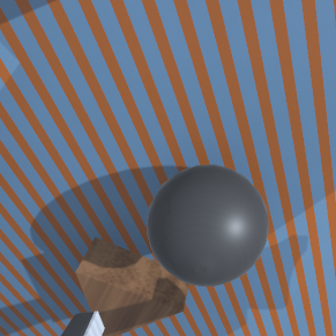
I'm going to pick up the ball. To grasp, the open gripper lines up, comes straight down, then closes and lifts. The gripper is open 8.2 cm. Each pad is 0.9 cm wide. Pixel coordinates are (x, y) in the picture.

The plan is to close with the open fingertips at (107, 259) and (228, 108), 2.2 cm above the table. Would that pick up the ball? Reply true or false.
false
